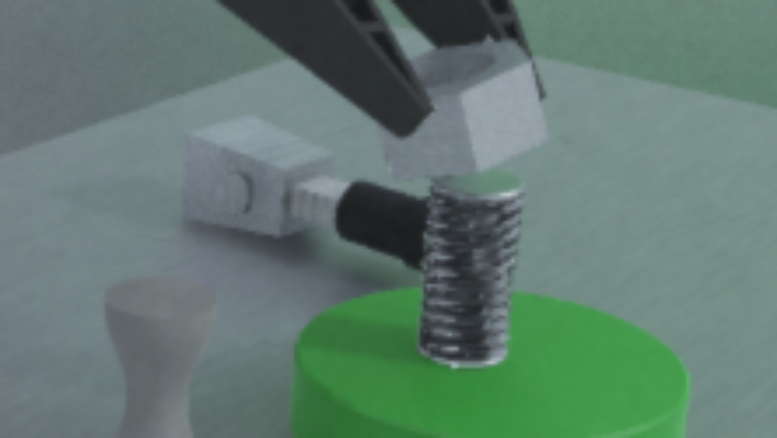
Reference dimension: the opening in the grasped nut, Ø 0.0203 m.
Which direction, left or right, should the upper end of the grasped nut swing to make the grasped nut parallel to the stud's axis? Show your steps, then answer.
Leading end at (464, 148)
10 mm back along its center line: (453, 102)
If it were straight, that would be at (468, 101)
The difference has a component of 15.0 px left
At about 4.93 px/mm, that's 15.0 / 4.93 = 3.0 mm
Its upper end leans asin(3.0 / 10) = 17° that way, so its leading end points right
Final answer: right
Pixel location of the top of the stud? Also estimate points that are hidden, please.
(477, 179)
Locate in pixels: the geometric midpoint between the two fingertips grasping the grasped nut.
(474, 115)
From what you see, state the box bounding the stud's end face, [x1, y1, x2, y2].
[433, 166, 521, 194]
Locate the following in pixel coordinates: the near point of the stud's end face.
(476, 193)
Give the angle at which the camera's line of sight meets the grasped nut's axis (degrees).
72°
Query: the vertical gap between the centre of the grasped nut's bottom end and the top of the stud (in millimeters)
5.8 mm
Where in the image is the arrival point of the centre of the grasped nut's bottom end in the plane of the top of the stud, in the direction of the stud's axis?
(461, 175)
